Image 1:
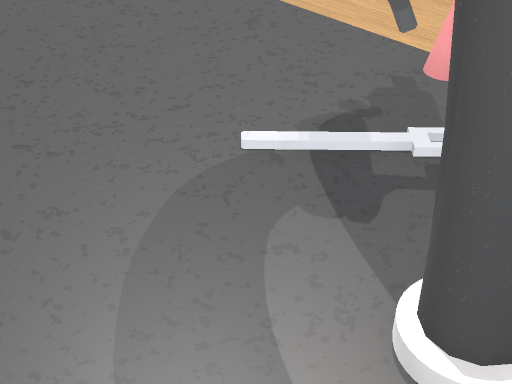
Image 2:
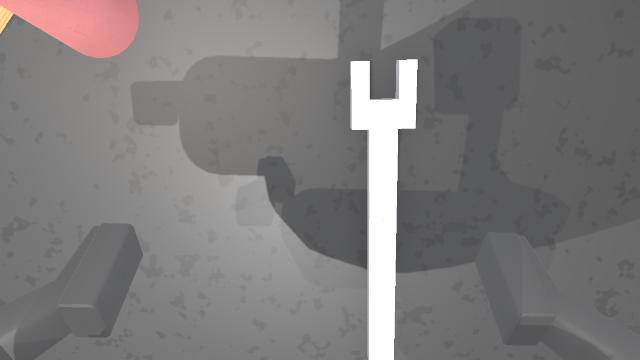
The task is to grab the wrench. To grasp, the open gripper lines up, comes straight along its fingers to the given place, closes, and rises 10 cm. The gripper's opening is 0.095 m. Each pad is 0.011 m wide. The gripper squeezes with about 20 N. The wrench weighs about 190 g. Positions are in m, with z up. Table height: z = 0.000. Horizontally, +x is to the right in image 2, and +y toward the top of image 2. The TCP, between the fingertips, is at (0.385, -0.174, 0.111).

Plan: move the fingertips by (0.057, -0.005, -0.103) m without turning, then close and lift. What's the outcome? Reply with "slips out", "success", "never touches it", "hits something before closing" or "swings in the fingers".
success

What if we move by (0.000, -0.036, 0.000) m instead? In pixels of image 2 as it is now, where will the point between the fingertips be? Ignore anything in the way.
(311, 355)

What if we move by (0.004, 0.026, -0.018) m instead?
(322, 140)

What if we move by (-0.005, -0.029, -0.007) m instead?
(296, 320)

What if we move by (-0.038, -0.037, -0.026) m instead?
(205, 311)

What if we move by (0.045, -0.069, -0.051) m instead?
(415, 343)
